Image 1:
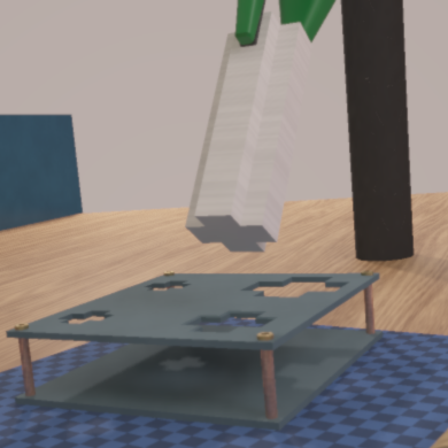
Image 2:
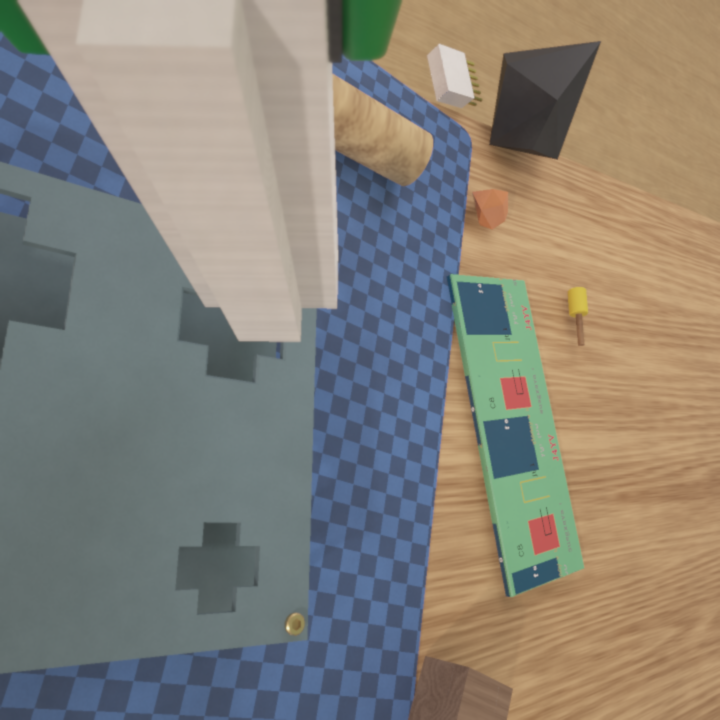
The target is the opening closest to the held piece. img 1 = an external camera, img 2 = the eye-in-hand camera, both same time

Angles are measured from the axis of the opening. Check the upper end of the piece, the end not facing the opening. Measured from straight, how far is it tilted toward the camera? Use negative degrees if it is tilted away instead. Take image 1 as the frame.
-30.3°
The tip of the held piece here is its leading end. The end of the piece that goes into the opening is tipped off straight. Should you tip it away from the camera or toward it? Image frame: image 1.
away
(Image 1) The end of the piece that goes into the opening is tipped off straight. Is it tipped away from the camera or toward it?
toward
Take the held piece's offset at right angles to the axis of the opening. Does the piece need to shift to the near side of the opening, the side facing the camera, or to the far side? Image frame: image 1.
near
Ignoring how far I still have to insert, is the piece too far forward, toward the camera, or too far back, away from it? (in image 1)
It's too far back.
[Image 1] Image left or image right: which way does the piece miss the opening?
Image right
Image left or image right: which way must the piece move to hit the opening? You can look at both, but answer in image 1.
Image left
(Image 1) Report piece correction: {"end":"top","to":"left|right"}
{"end":"top","to":"left"}
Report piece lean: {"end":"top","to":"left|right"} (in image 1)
{"end":"top","to":"right"}
